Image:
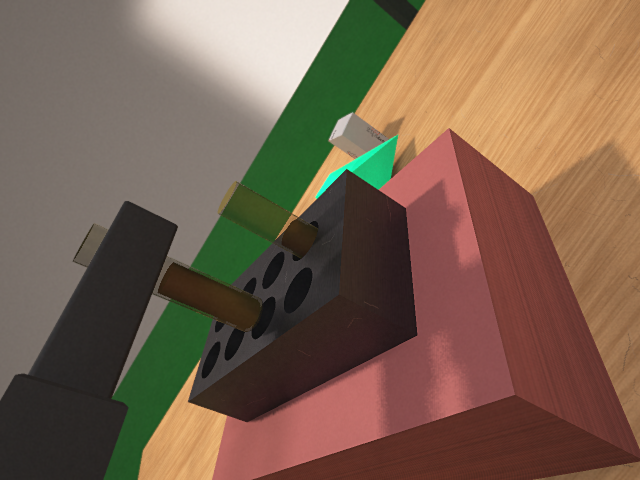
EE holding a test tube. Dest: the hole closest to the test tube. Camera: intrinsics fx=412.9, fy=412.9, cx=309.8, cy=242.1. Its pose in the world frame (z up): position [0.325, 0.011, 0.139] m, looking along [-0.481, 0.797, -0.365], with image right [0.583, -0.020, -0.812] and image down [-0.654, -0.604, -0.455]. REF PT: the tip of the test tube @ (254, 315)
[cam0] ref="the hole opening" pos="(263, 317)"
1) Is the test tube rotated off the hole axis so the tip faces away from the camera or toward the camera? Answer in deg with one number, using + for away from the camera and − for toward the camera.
2

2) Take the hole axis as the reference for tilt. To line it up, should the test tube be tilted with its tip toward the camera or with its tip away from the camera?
Tilt it 2° with its tip toward the camera.

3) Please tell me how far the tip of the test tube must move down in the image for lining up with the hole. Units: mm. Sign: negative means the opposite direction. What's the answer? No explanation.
-1

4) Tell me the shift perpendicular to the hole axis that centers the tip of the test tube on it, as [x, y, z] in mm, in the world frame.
[-2.3, 3.3, 0.0]

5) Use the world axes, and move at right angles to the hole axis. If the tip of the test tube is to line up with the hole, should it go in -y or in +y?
+y

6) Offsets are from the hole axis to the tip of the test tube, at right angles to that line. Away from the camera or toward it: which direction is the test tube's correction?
Away from the camera.

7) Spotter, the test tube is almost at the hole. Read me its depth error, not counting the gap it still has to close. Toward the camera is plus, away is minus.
+4 mm

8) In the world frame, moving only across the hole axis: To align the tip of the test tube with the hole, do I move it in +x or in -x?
-x

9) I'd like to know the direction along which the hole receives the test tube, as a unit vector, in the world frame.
[0.00, 0.00, -1.00]

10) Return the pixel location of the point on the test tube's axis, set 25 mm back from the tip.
(189, 287)

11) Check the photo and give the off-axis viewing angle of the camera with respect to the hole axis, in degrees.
70°

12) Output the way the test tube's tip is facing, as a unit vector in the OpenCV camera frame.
[0.80, 0.44, 0.40]

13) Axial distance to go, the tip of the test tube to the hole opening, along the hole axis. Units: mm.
5 mm

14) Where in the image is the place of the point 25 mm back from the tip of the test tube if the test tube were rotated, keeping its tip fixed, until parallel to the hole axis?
(190, 286)

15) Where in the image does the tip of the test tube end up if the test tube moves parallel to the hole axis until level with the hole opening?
(266, 320)
